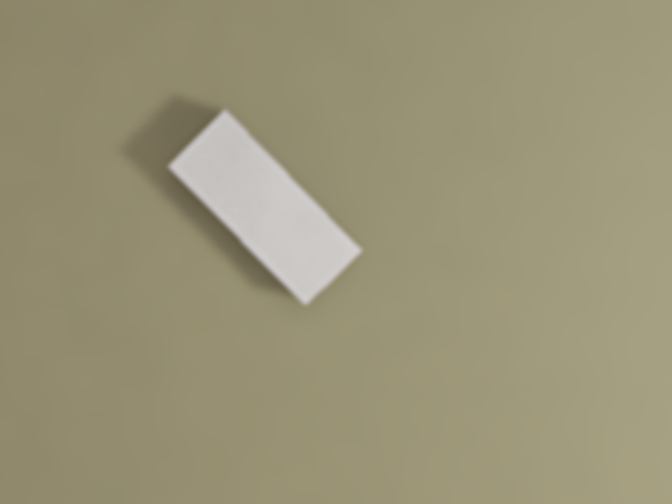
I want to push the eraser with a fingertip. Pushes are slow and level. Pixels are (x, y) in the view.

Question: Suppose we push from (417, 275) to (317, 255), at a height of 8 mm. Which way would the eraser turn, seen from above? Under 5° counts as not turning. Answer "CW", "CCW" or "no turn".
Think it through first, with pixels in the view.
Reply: In the view, it goes mostly left.
The center of mass is at (264, 207).
The push's line passes below the center of mass.
Pushing left, below the center of mass, turns it clockwise.
Answer: CW
